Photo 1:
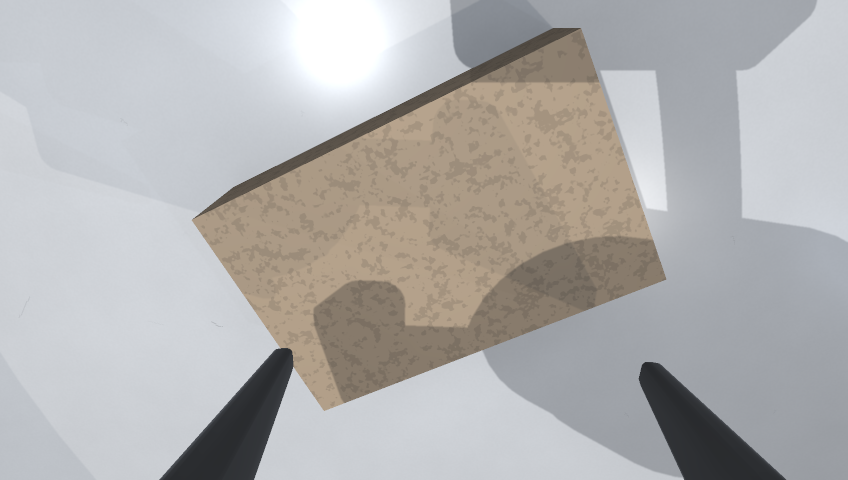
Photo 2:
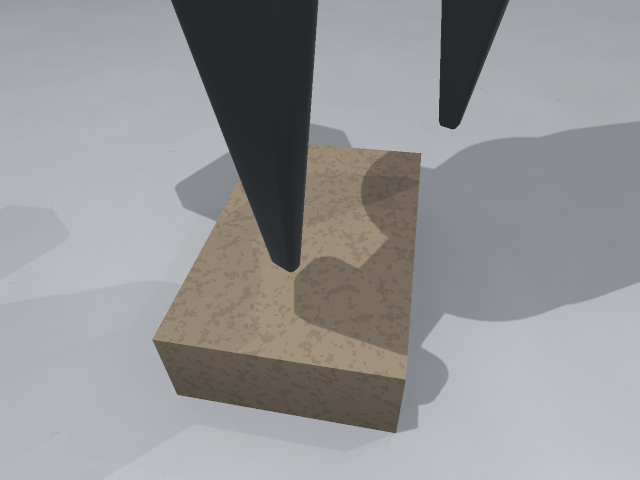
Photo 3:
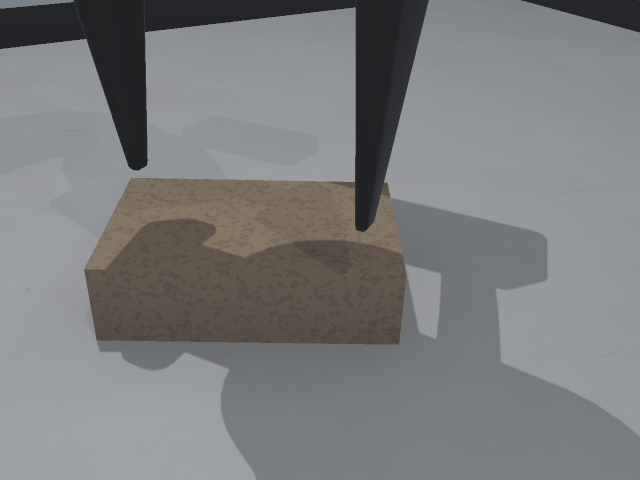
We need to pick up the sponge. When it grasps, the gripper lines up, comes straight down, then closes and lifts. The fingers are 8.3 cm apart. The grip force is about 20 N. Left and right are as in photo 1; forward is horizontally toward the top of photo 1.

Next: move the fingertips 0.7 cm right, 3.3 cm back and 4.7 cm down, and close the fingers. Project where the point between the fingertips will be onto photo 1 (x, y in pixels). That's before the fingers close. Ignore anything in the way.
[475, 361]

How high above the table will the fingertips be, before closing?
0.5 cm

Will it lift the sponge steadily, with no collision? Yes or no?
No

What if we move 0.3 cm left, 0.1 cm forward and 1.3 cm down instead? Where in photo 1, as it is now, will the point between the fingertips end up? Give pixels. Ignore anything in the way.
[453, 333]

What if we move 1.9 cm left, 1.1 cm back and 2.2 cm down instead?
[395, 348]

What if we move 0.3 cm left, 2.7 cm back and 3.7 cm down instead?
[447, 363]

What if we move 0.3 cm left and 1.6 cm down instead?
[453, 329]

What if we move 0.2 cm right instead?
[474, 365]
